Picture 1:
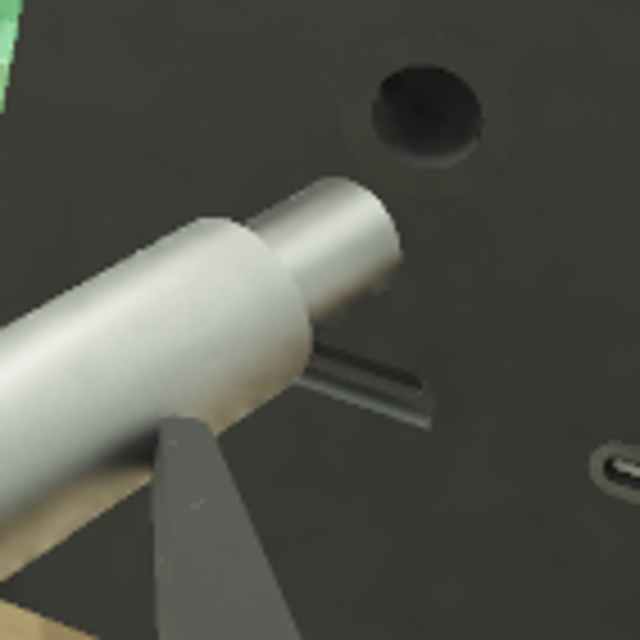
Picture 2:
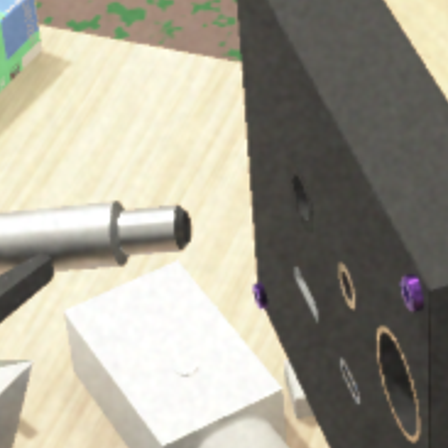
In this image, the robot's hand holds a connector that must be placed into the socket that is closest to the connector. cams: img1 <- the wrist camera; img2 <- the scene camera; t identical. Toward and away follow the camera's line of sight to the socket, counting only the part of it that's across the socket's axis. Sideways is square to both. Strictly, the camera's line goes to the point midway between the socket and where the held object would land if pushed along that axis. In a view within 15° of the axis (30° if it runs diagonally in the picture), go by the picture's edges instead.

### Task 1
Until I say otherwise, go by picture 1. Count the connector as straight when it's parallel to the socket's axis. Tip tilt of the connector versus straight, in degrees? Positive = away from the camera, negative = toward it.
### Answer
-16.3°

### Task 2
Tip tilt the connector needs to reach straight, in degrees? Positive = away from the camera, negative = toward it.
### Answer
+16.3°

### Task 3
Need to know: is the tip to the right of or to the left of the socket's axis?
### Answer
Left

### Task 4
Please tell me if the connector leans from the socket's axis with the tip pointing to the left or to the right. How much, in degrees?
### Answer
Right, 22.7°

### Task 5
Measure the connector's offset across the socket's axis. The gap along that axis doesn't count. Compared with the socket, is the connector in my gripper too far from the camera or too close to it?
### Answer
It's too far from the camera.
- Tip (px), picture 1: (361, 228)
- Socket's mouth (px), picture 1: (426, 117)
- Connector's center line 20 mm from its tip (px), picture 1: (179, 340)
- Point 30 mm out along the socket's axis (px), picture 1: (361, 257)
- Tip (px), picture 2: (187, 227)
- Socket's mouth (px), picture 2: (301, 197)
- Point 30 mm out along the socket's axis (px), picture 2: (156, 235)
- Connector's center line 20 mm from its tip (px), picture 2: (91, 236)
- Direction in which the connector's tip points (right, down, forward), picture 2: [0.96, -0.10, -0.25]
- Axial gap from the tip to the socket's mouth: 23.4 mm
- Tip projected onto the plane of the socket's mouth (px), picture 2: (299, 197)
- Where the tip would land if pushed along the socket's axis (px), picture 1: (411, 123)
